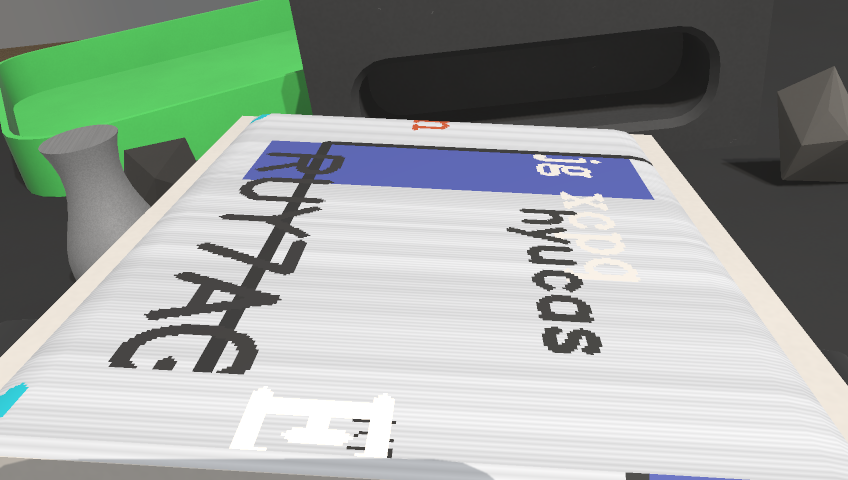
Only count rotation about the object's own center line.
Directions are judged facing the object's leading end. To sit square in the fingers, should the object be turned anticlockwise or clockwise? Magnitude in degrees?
0 degrees
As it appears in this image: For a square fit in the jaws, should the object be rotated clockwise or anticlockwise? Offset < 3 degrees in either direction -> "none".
none
